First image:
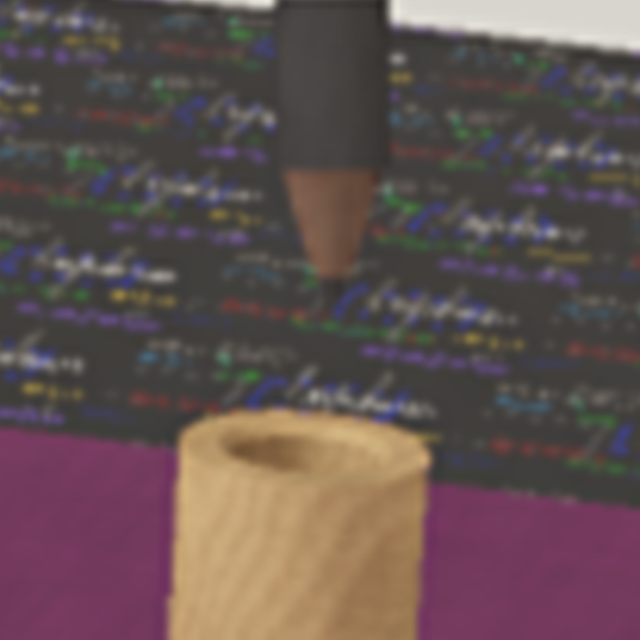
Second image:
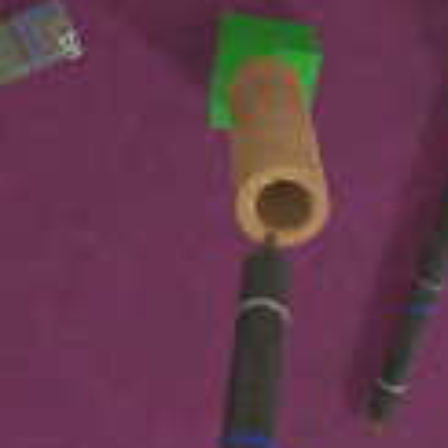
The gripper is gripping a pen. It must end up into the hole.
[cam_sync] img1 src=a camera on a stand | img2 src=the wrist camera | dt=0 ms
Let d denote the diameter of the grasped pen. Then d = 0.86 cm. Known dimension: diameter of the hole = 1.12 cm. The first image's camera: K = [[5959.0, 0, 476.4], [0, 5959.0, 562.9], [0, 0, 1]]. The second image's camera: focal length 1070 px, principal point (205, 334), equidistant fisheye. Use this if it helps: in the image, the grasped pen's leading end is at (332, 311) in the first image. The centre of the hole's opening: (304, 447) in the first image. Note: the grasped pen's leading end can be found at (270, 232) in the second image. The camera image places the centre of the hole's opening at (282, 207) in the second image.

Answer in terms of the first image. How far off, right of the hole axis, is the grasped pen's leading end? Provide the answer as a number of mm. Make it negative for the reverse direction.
1

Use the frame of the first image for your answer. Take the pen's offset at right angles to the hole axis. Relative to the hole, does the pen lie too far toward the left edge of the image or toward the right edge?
It lies too far toward the right edge.
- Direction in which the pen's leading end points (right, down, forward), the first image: [0.00, 0.99, 0.16]

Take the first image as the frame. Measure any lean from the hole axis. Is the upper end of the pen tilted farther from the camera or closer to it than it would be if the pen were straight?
farther

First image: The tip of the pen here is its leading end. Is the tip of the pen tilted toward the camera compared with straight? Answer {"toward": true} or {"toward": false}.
{"toward": true}
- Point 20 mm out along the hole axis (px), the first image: (320, 182)
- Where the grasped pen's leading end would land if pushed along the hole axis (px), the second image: (267, 205)
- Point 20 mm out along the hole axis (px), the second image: (291, 264)
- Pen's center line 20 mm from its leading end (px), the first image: (331, 37)

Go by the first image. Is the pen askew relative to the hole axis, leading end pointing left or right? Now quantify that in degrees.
Right, 4 degrees

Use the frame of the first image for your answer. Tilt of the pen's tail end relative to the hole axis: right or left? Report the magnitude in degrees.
Left, 4 degrees

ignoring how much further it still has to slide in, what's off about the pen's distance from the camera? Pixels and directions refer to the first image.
it's too far

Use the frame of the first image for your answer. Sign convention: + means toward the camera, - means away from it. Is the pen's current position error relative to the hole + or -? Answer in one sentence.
The error is -.
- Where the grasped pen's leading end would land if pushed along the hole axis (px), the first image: (324, 438)
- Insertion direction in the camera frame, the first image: [-0.07, 0.95, 0.31]
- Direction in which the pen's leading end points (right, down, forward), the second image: [0.11, -0.69, 0.72]
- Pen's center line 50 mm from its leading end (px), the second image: (249, 437)
